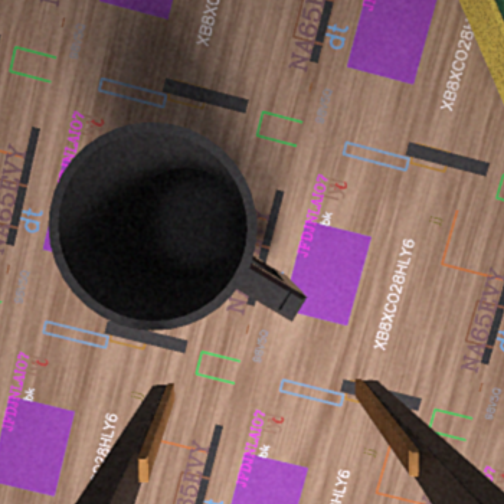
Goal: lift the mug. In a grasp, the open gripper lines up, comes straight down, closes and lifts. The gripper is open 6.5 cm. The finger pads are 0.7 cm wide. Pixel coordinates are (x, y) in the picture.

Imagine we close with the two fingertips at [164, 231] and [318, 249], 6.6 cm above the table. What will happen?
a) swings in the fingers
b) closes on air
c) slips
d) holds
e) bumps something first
d
